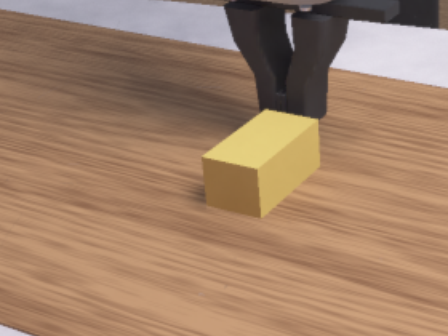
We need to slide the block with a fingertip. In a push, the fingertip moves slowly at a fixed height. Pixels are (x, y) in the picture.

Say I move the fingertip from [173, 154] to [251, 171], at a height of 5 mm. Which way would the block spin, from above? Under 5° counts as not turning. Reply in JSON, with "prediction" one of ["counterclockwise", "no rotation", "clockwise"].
{"prediction": "no rotation"}
